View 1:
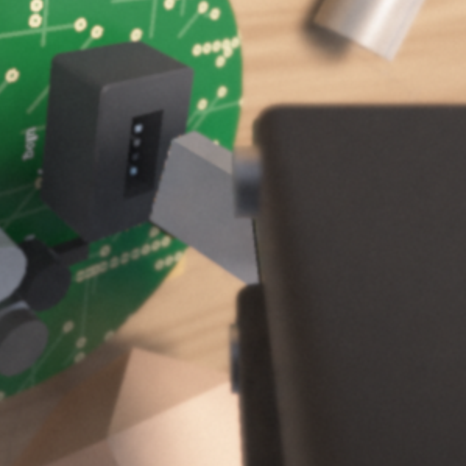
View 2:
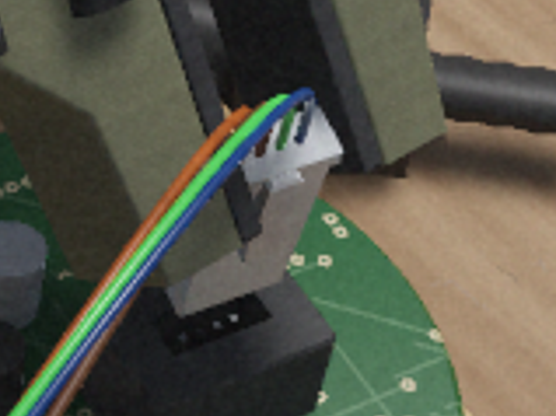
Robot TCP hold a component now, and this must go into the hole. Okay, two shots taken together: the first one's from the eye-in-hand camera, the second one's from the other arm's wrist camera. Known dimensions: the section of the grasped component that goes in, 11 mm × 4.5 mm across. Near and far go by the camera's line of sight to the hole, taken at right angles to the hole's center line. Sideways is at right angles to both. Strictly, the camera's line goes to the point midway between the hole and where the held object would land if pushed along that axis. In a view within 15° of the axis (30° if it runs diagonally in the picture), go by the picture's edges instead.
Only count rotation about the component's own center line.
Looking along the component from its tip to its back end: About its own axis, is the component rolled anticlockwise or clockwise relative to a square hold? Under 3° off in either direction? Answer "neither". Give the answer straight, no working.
Anticlockwise
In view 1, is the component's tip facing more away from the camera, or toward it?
Away
